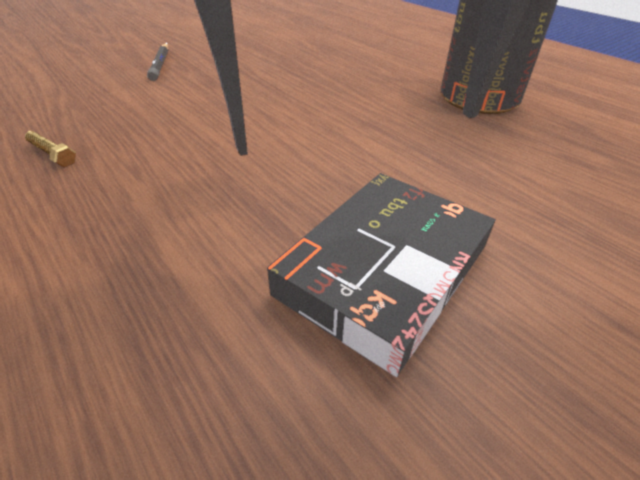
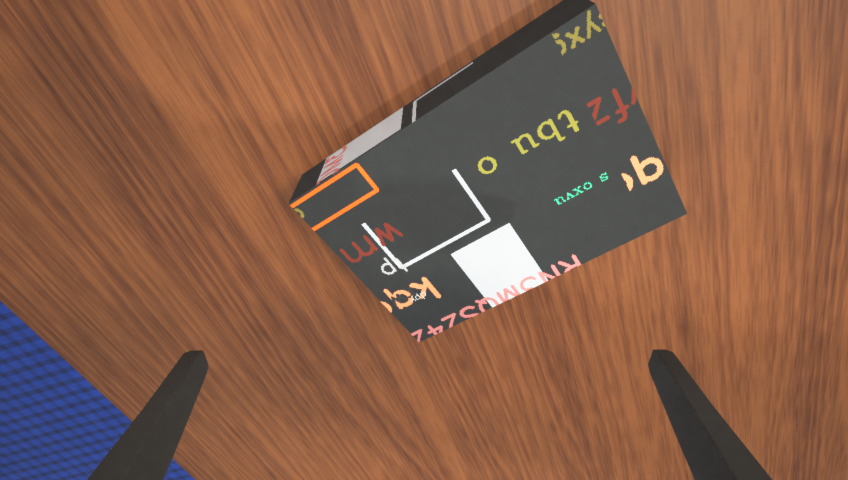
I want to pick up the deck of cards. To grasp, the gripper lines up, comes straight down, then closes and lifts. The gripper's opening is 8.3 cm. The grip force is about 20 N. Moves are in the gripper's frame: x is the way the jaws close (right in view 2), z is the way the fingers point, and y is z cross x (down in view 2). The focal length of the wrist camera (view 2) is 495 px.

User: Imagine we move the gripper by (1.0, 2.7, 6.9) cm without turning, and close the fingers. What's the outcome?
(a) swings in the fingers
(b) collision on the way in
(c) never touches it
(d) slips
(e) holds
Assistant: d
